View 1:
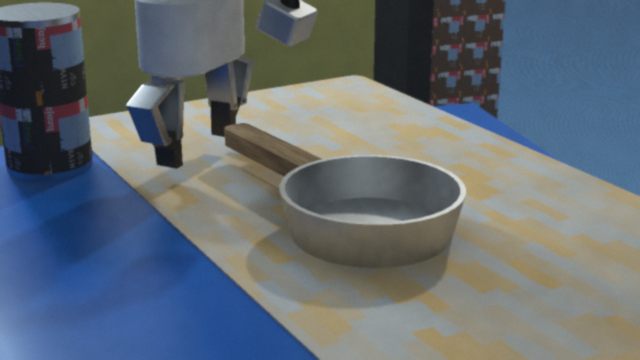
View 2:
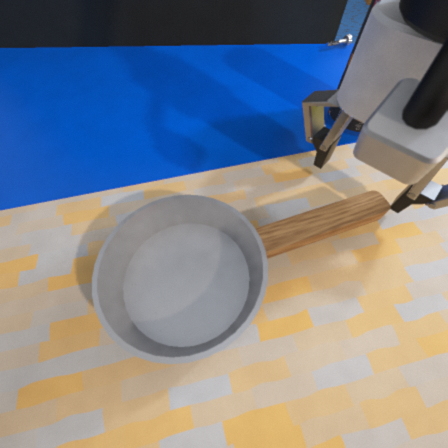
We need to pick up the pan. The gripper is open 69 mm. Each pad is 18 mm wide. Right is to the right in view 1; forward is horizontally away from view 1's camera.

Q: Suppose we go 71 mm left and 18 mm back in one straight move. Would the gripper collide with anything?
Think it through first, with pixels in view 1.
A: Path of the gripper's tip: (197, 149) to (102, 157)
Height above the table: 14 mm to 14 mm
After 60 mm, the body of the gripper hits the can at (68, 35).
Answer: Yes.
